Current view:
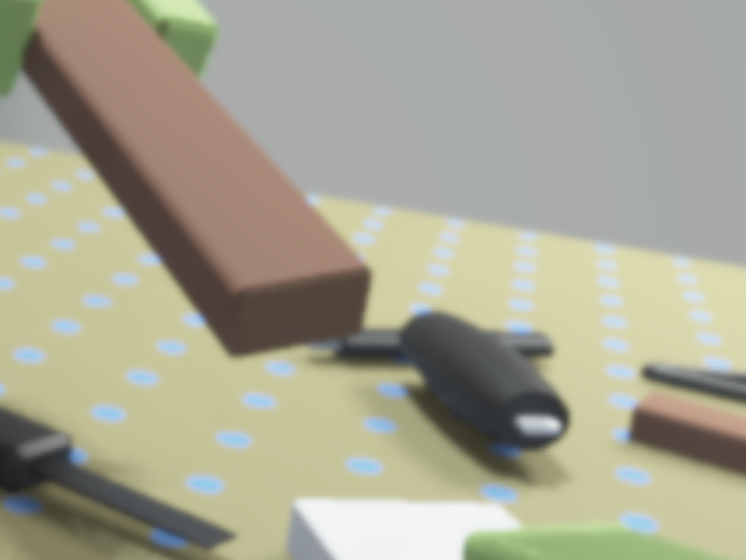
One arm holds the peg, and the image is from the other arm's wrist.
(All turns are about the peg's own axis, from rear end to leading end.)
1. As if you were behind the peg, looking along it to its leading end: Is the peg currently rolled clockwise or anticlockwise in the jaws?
Clockwise
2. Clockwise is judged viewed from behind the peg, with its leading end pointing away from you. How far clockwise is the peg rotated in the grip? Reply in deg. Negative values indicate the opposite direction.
16.1
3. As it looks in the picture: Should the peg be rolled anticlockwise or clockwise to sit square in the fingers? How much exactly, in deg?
Clockwise, 16.1°
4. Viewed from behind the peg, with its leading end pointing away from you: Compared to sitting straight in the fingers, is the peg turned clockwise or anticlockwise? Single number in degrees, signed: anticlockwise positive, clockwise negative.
-16.1
